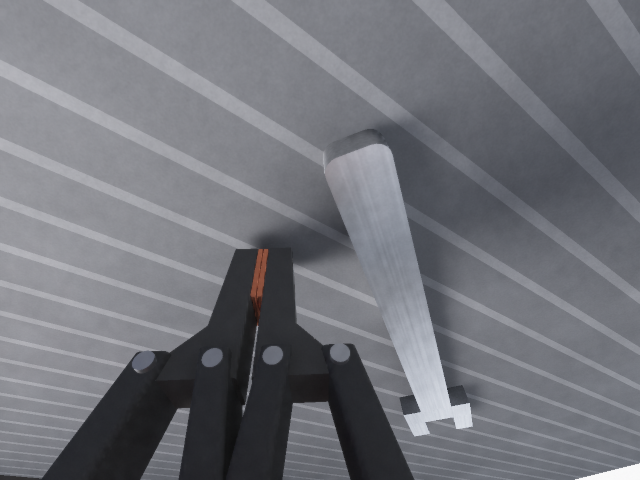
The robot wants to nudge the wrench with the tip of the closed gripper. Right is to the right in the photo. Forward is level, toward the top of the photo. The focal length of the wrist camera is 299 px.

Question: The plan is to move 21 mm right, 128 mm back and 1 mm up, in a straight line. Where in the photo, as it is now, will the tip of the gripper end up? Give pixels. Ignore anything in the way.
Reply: (323, 412)

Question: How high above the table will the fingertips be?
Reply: 6 mm

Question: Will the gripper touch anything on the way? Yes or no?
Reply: No

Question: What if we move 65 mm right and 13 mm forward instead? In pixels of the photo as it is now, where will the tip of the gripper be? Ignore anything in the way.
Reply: (461, 230)

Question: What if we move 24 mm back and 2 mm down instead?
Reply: (273, 304)
